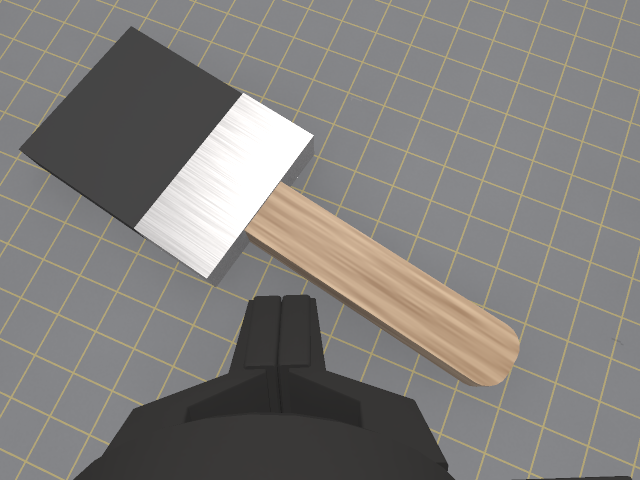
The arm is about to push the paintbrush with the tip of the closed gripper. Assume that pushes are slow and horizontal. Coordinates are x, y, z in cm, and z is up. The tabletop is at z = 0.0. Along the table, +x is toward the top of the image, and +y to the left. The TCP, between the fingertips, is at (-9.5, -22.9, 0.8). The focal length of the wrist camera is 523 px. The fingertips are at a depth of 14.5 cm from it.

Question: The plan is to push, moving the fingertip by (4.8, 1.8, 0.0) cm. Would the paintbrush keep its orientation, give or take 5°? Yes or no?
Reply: Yes

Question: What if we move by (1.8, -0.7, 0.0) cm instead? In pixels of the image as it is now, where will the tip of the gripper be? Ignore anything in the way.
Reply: (310, 262)

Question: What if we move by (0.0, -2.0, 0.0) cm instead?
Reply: (355, 324)

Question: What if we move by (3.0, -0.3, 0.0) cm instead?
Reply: (296, 222)

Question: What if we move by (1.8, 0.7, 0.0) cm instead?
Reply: (261, 262)

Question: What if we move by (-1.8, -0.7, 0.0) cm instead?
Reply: (307, 391)
